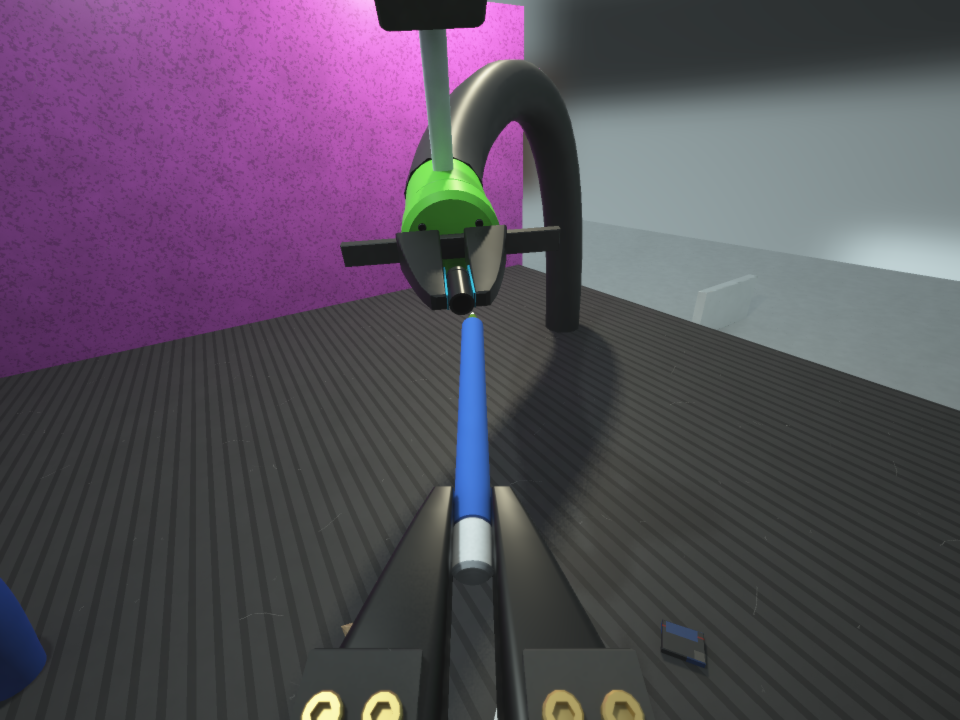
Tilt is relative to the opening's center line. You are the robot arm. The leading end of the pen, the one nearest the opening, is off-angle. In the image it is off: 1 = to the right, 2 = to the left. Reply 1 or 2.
1
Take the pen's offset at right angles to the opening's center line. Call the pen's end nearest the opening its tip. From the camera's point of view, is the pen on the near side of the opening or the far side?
The near side.
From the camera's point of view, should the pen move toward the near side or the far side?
Toward the far side.
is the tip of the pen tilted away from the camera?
yes
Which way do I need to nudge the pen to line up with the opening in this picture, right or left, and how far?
Left, 4.1 mm
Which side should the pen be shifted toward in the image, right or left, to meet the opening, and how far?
Left, 4.1 mm
